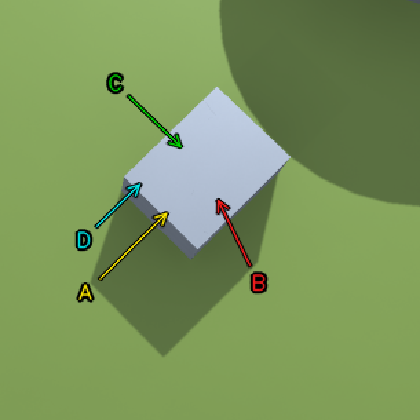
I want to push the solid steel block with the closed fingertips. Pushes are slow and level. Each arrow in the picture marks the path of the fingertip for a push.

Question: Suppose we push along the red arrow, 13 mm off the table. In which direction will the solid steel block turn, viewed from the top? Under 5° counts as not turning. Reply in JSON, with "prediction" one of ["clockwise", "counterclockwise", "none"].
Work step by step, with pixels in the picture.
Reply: The push goes from [250, 265] to [218, 200].
In the picture, it goes mostly up.
The center of mass is at [203, 174].
The push's line passes through the center of mass.
Pushing up, through the center of mass, slides it with almost no turn.
Answer: {"prediction": "none"}
